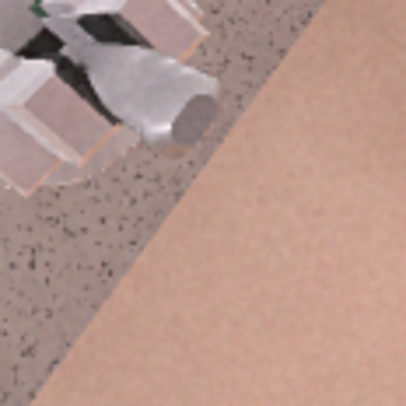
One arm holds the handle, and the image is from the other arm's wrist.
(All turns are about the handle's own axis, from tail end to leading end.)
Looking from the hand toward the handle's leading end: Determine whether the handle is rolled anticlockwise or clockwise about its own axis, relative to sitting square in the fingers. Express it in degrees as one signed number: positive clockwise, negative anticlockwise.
9
